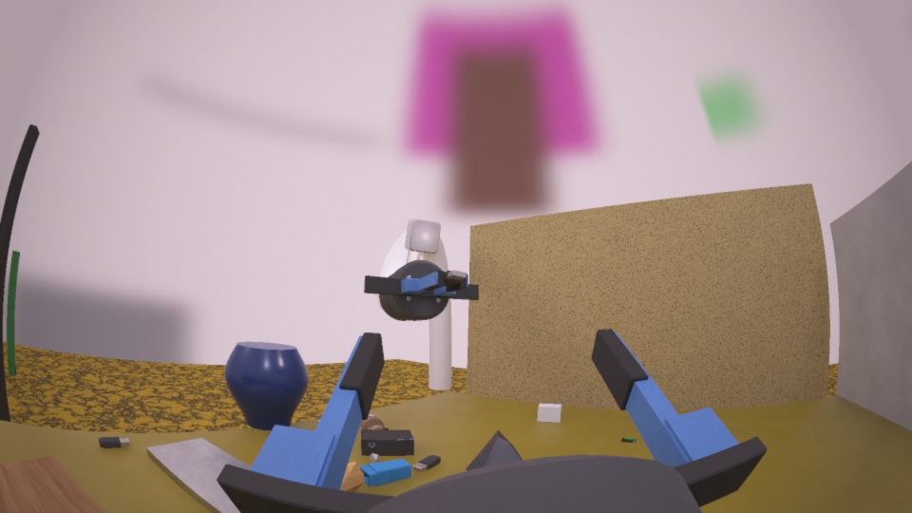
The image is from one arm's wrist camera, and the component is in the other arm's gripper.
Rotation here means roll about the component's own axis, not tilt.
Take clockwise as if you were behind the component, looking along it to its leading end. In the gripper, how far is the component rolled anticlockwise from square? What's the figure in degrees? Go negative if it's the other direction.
+6.9
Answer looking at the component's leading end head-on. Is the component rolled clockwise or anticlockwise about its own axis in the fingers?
Clockwise
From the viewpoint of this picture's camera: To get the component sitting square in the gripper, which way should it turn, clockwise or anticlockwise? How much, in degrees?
Anticlockwise, 6.9°
